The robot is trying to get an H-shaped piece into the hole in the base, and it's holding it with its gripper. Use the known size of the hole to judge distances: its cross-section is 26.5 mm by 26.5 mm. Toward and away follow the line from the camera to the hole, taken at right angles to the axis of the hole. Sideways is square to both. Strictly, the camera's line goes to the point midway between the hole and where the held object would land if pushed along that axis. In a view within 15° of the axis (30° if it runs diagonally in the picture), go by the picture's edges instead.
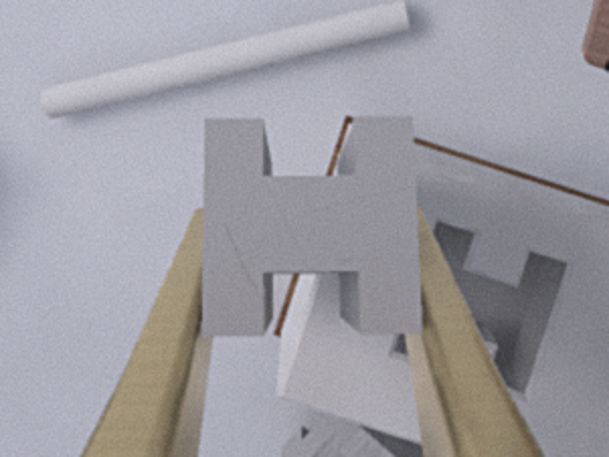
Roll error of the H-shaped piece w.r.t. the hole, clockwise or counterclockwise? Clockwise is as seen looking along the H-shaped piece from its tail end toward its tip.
Counterclockwise

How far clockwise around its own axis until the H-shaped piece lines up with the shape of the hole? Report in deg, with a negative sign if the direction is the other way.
19

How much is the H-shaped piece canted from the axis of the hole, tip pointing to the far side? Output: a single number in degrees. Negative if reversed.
14

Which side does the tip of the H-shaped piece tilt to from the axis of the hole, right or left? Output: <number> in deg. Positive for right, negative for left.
-6

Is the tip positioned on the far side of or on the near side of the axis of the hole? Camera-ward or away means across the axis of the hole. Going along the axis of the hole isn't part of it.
Near side

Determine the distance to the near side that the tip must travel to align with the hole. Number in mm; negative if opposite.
-27.3

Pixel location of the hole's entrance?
(481, 308)

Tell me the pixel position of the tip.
(305, 239)

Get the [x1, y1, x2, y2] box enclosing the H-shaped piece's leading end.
[230, 164, 382, 318]

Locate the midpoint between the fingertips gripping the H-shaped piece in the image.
(307, 227)

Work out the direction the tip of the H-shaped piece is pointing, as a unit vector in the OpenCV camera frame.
[-0.01, 0.25, 0.97]

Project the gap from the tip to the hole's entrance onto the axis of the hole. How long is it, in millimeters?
14.0 mm

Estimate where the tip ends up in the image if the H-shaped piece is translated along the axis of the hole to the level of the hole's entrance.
(305, 223)
